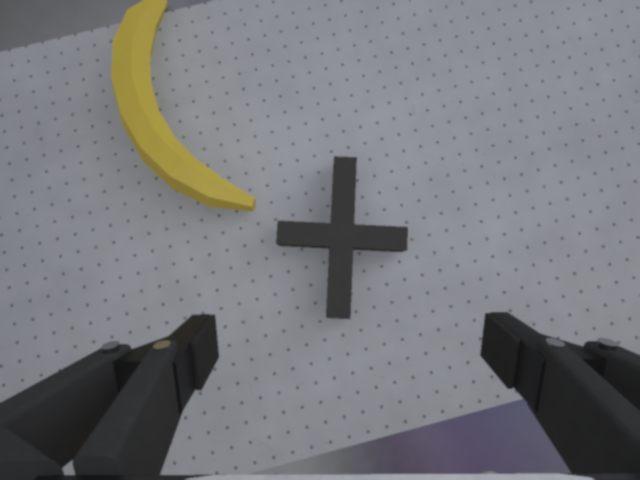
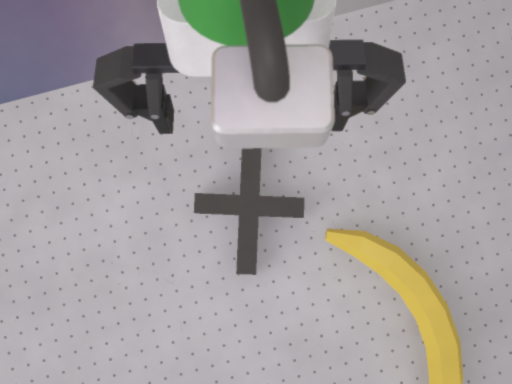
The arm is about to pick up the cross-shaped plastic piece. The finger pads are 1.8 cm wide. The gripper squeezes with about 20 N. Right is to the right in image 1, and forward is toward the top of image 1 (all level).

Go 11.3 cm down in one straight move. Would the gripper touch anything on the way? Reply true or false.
true
